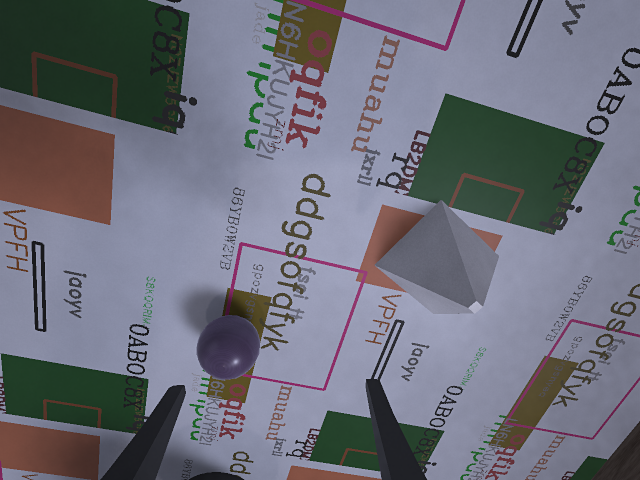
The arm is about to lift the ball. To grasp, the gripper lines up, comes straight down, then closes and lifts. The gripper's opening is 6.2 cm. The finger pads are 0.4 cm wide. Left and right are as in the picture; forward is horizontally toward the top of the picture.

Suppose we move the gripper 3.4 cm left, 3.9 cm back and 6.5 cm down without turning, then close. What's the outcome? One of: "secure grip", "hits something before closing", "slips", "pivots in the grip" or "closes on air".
secure grip
